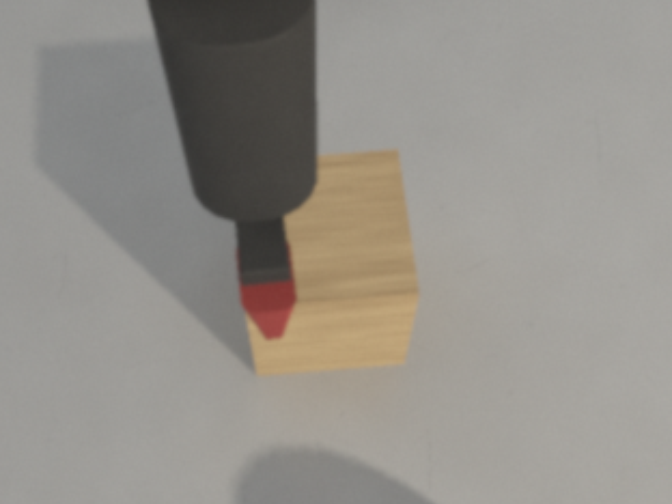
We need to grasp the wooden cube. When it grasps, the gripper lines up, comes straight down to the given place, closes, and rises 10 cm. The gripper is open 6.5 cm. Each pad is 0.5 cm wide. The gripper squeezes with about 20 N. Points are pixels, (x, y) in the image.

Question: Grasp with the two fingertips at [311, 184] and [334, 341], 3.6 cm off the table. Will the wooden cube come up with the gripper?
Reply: Yes.
